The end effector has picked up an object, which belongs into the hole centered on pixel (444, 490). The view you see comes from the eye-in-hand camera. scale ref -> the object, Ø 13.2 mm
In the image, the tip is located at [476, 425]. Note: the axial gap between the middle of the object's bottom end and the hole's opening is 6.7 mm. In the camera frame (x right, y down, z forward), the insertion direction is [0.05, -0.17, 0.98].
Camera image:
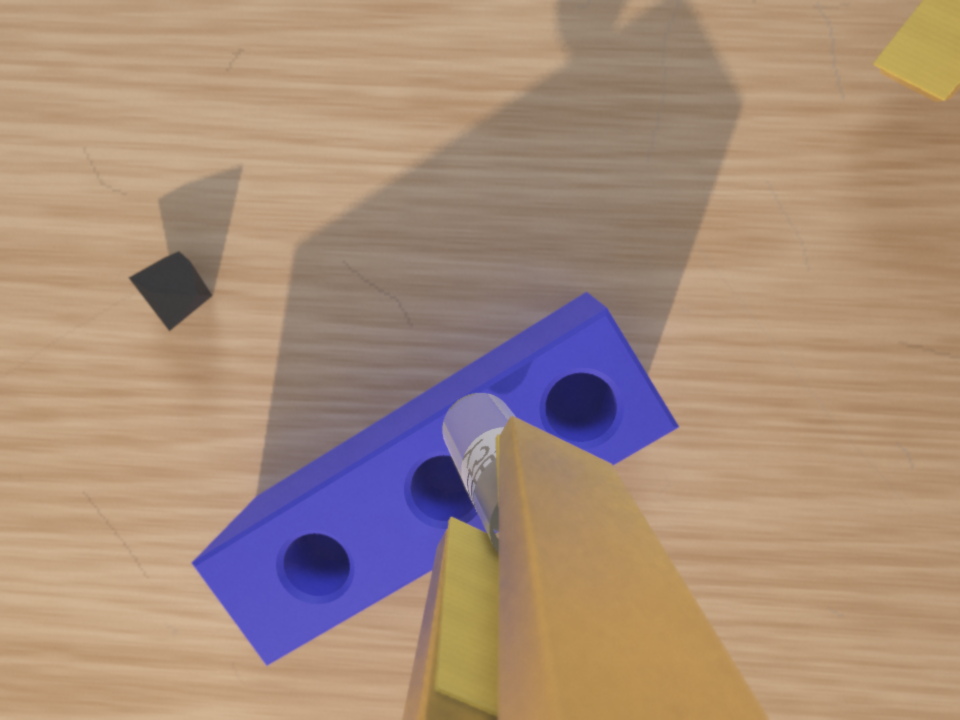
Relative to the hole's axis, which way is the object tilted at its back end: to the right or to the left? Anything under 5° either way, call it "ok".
Right
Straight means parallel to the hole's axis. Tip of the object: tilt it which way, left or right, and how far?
15.7° to the right
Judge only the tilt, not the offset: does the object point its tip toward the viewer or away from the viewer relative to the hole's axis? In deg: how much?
Toward, 1.5°
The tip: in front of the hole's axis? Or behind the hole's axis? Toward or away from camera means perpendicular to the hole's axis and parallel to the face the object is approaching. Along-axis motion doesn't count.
In front
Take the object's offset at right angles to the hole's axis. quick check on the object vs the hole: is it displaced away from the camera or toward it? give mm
toward the camera, 16.3 mm
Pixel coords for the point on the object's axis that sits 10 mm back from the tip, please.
[489, 445]
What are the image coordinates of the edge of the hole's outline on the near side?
[452, 458]
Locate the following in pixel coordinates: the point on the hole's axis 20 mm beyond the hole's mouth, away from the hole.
[433, 532]
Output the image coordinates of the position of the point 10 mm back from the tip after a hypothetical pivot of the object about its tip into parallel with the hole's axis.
[474, 441]
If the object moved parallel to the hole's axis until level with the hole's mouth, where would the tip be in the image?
[478, 416]
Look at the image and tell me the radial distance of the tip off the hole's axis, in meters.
0.0166 m
